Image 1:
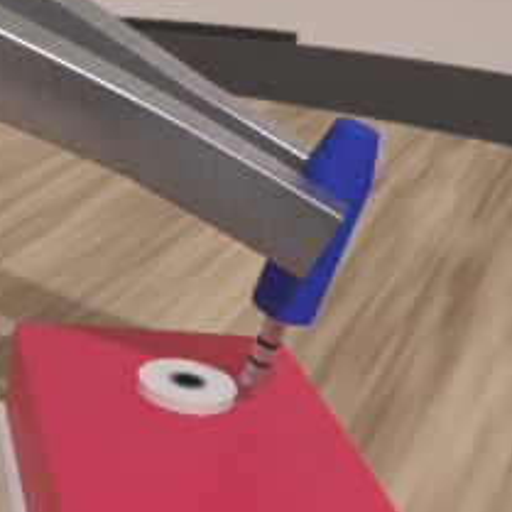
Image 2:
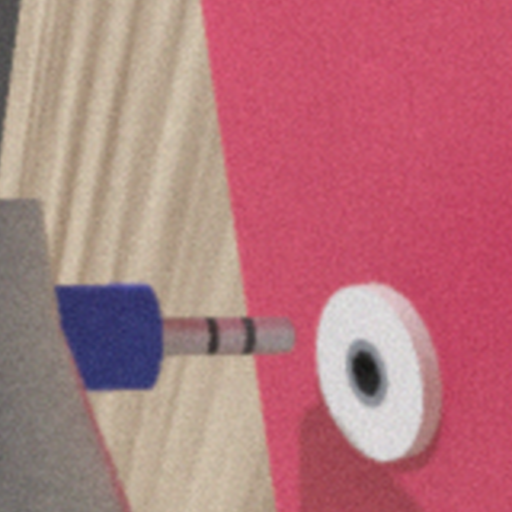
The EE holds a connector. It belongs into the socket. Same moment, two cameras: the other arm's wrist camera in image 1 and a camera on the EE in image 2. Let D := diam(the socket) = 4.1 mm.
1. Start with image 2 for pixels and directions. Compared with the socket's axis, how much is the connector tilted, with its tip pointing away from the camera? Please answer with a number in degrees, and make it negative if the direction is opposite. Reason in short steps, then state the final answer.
If it were straight, the connector would be seen about 60° from end-on
It's seen about 66° from end-on
Its rear end leans 66 - 60 = 6° away from the camera, so its tip points towards the camera
Answer: -6

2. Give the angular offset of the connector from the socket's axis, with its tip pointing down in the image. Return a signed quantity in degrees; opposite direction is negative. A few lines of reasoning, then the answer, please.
Tip at [291, 335]
10 mm back along its center line: [188, 336]
If it were straight, that would be at [195, 352]
The difference has a component of 17.0 px up in the image
At about 11.08 px/mm, that's 17.0 / 11.08 = 1.5 mm
Its rear end leans asin(1.5 / 10) = 9° that way, so its tip points down in the image
Answer: 9

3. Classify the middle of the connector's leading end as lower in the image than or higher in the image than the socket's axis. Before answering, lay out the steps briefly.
Tip at [291, 335], socket at [366, 373]
Gap along the axis ≈ 1.6 mm
Pushed straight in, it lands at [306, 332]
Its miss has a component of 50.8 px up in the image
Scale that way ≈ 11.24 px/mm
Offset = 50.8 / 11.24 = 4.5 mm
Answer: Higher

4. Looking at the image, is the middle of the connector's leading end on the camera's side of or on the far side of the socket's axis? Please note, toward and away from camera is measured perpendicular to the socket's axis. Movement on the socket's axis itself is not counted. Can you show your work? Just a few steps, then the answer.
Image 2: tip at [291, 335], socket at [366, 373]
Image 1: tip at [249, 384], socket at [187, 380]
Let g be the gap along the axis, d the offset away from image 2's camera, and s the offset downward in image 2
s ≈ -4.5 mm
In image 2 it looks 5.8 mm out along the axis: 0.84 g + 0.55 d + 0.01 s = 5.8
In image 1 it looks 9.3 mm across the axis (right is positive): 0.91 d - 0.42 s = 9.3
Solving: g = 1.6 mm, d = 8.1 mm
Answer: Far side
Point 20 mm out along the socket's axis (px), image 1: [210, 258]
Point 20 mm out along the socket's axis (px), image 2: [158, 413]
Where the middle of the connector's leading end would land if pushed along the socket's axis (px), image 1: [247, 394]
